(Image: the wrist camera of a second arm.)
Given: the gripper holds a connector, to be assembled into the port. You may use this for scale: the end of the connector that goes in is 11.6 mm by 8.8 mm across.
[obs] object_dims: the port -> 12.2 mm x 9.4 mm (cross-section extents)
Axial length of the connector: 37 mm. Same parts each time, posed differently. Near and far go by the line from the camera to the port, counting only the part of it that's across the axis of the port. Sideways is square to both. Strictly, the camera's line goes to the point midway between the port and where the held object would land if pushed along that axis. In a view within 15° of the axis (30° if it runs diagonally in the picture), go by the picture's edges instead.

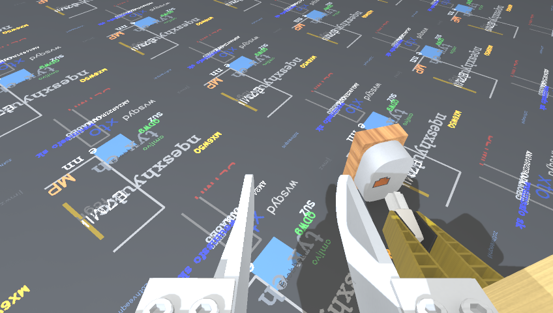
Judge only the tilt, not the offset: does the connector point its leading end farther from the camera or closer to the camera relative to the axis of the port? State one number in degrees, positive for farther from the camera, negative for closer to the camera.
7
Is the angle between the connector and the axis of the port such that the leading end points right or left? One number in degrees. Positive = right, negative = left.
10
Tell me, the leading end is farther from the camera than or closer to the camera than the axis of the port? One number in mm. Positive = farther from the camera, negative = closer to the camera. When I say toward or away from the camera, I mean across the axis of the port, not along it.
-4.0
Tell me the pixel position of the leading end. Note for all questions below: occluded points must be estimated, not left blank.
(393, 195)
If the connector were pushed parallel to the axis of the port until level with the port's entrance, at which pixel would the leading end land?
(382, 179)
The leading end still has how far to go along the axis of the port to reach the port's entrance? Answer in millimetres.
16.1 mm

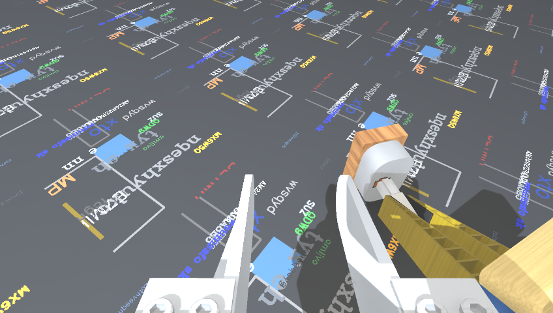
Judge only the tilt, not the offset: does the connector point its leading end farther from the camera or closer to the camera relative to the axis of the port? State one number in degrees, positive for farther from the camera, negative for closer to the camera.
3
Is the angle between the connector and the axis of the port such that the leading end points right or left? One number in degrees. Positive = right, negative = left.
1
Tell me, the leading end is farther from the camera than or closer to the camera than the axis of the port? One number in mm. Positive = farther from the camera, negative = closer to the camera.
1.0
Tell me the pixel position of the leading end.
(383, 182)
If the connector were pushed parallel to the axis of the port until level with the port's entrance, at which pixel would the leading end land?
(383, 182)
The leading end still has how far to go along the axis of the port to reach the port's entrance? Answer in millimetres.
0.5 mm

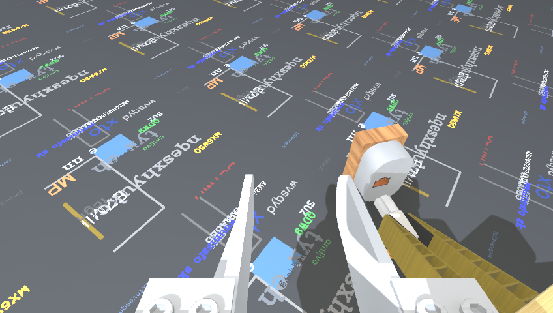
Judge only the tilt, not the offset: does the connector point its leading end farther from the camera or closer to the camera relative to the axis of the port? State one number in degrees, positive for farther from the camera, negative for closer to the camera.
-1
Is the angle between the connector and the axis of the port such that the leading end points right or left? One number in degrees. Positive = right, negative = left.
0
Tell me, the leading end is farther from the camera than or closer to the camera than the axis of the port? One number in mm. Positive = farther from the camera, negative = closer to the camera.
0.5
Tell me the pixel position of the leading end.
(381, 199)
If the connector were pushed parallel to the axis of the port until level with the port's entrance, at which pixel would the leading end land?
(373, 187)
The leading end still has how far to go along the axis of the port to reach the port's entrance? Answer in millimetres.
11.8 mm

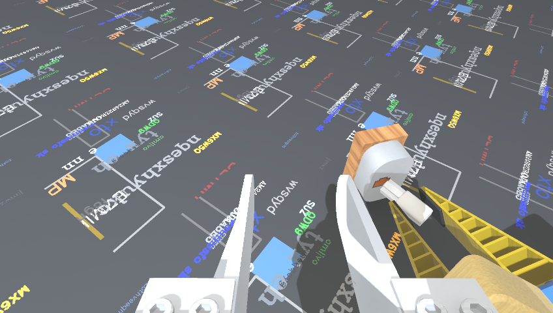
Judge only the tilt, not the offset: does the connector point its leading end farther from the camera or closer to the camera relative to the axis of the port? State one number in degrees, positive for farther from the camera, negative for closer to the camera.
-12
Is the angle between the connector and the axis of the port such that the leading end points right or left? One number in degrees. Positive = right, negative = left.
-18
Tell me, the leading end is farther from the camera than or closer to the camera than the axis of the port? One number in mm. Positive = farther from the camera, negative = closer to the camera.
-1.6
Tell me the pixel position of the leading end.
(384, 185)
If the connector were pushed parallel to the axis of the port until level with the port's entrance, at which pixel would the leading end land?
(382, 181)
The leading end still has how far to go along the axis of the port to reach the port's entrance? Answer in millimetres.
4.3 mm

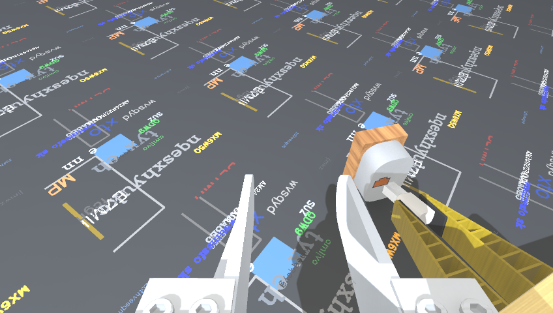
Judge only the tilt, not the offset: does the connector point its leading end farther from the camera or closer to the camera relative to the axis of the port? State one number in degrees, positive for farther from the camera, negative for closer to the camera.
11
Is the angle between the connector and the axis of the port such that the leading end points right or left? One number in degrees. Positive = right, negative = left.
-14
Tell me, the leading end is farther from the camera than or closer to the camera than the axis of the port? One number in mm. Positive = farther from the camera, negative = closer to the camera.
-3.8
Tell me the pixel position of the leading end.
(388, 187)
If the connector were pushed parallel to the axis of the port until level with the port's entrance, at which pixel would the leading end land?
(383, 179)
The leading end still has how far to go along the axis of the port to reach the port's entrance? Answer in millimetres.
8.8 mm

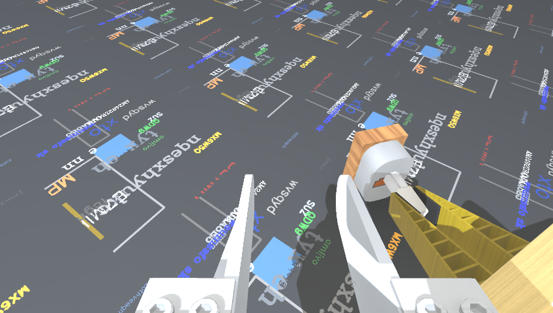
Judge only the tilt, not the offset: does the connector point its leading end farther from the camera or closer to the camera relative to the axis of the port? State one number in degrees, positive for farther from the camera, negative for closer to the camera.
0
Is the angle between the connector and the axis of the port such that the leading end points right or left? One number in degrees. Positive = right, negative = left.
0
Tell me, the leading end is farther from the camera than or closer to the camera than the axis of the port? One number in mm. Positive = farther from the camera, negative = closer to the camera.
-1.6
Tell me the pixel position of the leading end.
(390, 176)
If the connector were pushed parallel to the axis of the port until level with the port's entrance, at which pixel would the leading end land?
(390, 176)
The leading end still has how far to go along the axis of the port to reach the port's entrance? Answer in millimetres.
0.2 mm

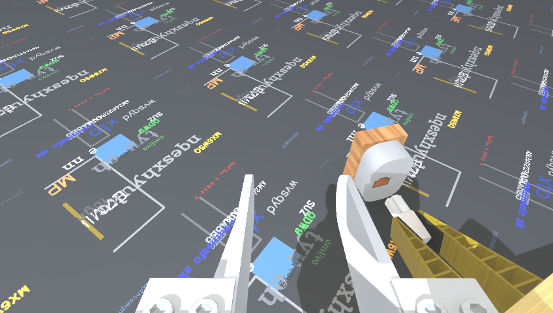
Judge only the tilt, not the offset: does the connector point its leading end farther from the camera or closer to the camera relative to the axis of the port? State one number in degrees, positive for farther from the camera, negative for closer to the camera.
0
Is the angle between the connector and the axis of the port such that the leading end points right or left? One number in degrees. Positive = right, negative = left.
0
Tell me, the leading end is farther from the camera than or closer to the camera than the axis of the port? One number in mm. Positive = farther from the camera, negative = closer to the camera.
0.0
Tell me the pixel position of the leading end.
(392, 199)
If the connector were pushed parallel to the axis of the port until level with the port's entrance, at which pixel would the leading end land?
(381, 182)
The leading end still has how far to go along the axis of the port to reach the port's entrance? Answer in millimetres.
16.3 mm

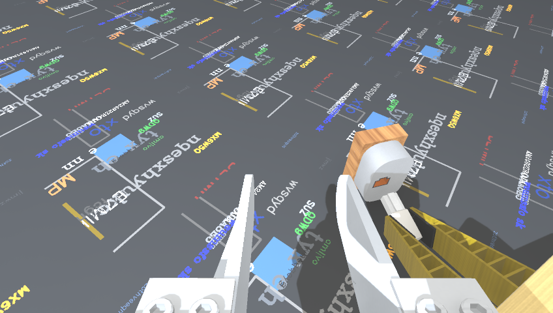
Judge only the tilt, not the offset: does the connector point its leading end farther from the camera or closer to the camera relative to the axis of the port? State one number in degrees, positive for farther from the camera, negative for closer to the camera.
-7
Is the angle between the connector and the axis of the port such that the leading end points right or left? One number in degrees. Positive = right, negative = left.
5
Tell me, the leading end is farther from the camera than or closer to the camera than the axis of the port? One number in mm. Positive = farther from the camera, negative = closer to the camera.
2.4
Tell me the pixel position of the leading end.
(388, 195)
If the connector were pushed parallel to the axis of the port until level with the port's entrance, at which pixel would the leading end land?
(380, 184)
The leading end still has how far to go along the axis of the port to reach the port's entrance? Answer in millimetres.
11.3 mm
